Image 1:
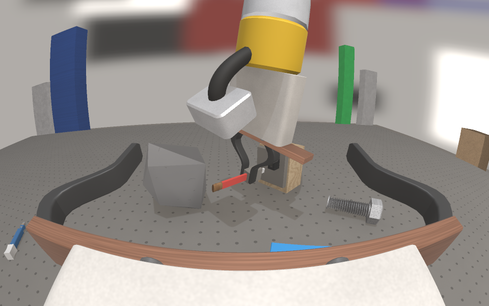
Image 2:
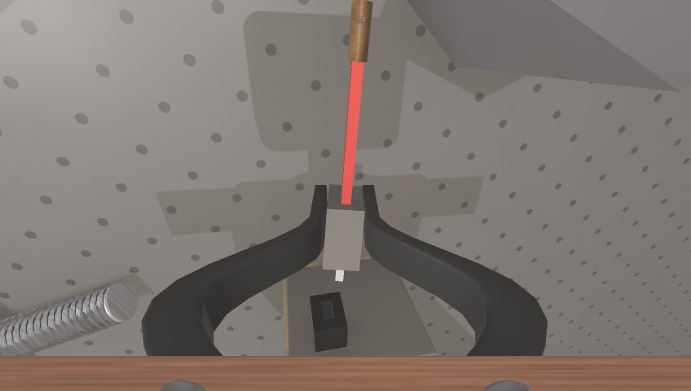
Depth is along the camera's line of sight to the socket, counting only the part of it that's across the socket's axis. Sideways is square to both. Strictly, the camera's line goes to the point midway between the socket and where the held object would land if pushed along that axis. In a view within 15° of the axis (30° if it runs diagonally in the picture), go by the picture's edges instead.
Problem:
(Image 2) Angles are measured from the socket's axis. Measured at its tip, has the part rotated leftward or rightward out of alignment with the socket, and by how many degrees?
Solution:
Leftward, 4°
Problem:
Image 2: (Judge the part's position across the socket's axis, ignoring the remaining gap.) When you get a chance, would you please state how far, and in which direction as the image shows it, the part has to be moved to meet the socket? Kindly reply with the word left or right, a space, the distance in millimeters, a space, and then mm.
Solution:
left 4 mm
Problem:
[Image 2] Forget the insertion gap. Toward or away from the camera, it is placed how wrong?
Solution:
Too far away from the camera
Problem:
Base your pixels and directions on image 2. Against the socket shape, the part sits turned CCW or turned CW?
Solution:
CW
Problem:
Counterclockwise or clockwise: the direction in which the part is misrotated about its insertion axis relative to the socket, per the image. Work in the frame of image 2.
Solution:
clockwise
